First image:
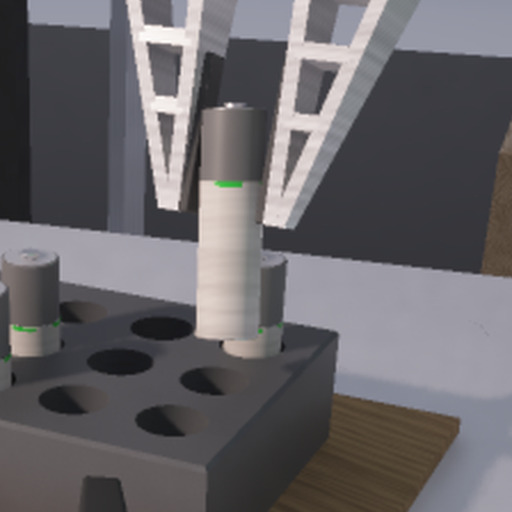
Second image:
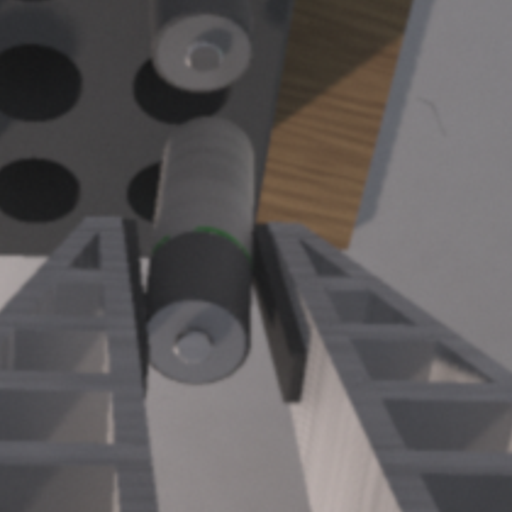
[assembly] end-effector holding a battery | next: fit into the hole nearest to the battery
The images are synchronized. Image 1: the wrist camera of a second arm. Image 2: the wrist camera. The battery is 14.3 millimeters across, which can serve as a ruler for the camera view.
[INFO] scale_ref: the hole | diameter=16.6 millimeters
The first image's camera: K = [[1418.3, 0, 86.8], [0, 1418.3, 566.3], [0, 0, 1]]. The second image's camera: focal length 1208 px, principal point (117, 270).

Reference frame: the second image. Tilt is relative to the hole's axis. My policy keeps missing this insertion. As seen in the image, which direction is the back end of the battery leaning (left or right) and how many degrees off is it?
Left, 5 degrees
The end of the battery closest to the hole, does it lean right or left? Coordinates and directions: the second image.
It leans right.
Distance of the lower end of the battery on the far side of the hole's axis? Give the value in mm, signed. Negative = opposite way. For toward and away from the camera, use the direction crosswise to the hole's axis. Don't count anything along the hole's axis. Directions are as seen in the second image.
4.0
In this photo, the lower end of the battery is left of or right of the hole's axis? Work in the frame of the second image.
right
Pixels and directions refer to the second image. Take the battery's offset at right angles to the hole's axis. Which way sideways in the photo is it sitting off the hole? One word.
right
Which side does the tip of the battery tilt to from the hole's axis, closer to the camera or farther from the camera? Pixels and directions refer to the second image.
farther
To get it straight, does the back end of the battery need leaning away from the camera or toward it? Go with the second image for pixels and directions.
Away from the camera
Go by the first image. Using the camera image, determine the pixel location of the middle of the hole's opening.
(214, 380)
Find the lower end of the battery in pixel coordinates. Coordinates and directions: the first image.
(226, 337)
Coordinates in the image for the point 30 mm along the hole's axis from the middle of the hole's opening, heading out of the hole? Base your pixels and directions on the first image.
(220, 258)
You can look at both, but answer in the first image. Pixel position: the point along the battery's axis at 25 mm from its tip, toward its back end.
(230, 225)
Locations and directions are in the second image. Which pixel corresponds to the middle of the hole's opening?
(182, 87)
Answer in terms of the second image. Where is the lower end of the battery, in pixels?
(208, 156)
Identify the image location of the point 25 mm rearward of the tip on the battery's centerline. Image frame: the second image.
(202, 238)
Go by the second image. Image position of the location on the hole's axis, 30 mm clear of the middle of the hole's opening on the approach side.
(192, 217)
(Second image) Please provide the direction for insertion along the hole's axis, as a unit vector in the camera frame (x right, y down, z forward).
[-0.01, -0.75, 0.67]
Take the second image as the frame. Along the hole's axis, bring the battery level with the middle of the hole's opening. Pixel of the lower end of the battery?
(204, 103)
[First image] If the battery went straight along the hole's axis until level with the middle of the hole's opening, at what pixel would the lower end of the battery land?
(223, 389)
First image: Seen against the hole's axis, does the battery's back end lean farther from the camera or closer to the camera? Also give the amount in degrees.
16 deg farther
